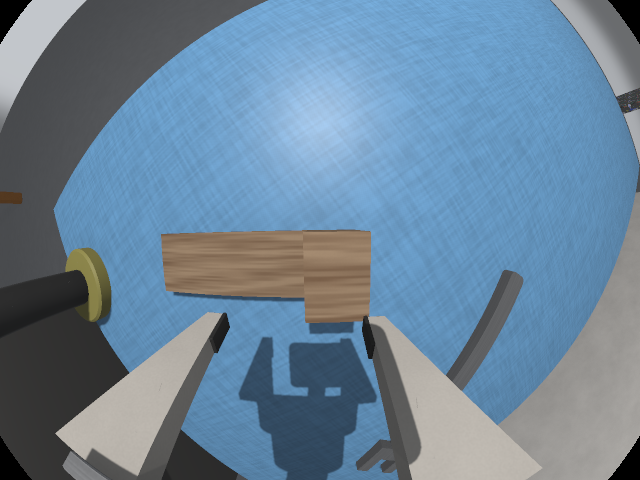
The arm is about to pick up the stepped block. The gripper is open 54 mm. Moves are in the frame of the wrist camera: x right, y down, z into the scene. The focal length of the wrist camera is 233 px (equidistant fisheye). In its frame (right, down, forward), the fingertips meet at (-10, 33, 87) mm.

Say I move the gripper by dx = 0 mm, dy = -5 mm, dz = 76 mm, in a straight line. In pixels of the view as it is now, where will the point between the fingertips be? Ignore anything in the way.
(304, 279)

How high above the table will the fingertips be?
24 mm

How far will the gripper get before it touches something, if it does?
About 37 mm

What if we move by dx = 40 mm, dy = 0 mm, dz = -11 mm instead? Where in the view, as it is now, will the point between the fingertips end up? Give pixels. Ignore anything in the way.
(403, 330)

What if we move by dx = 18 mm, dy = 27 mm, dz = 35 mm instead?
(334, 346)
